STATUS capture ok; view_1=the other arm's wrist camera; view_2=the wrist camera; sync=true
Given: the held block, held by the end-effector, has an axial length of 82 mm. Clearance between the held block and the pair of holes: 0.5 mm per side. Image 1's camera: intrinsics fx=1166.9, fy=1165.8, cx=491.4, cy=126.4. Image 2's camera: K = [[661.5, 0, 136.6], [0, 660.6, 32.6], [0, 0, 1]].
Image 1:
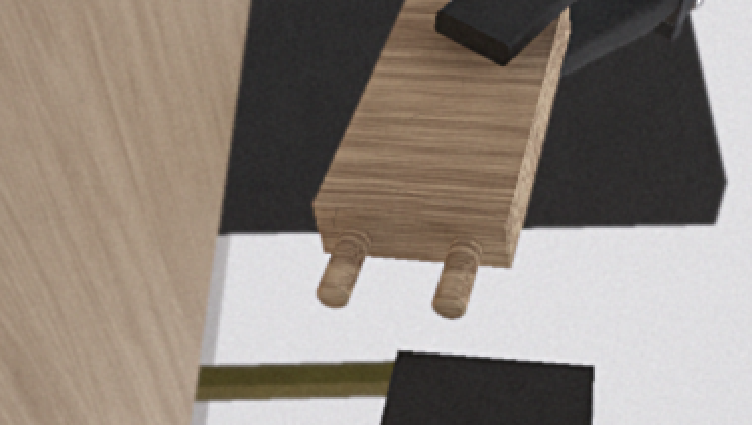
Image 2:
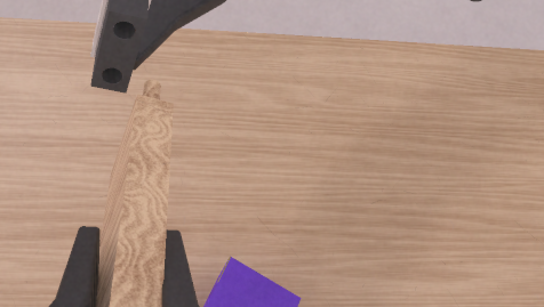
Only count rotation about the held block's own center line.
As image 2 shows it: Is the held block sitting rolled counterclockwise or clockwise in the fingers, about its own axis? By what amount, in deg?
12.8 degrees clockwise
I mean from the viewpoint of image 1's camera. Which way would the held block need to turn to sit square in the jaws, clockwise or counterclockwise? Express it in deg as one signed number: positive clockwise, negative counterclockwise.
+12.8
